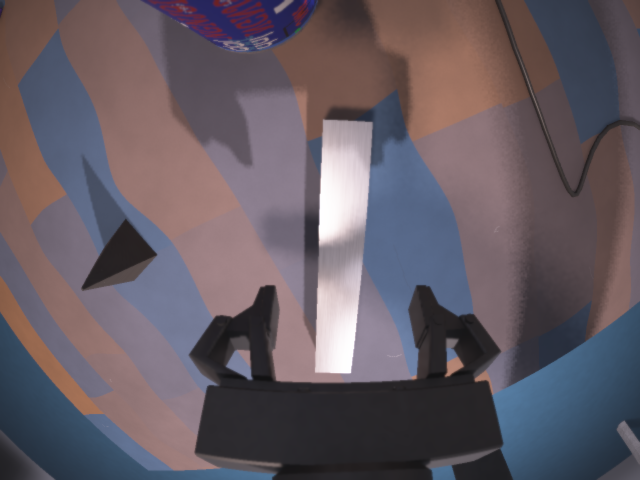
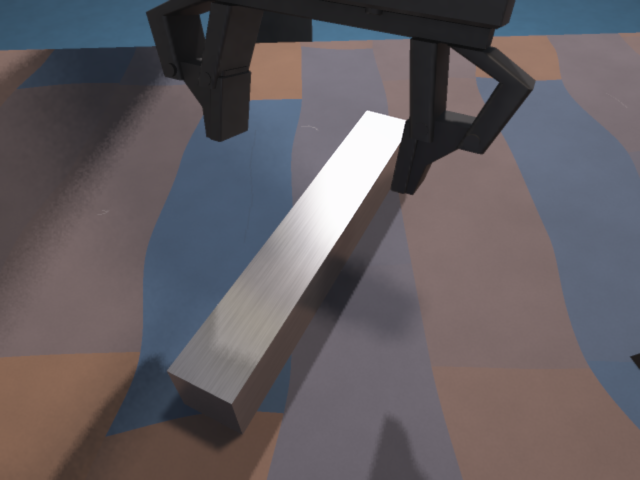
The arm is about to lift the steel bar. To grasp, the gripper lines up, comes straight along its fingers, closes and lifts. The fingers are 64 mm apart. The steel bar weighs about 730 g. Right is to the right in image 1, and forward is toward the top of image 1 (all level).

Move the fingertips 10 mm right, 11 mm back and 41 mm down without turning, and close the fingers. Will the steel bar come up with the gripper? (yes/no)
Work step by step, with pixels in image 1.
Open fingertips: (305, 278) and (409, 277)
Their height above the table: 13 mm
Way in: clear.
The fingers overlap it by 14 mm from their tips.
Width at the pads: 24 mm
Once gripped, the pads press on it head-on.
Weight: about 730 g
Center of mass: (339, 260)
The pads can hold that.
Answer: yes
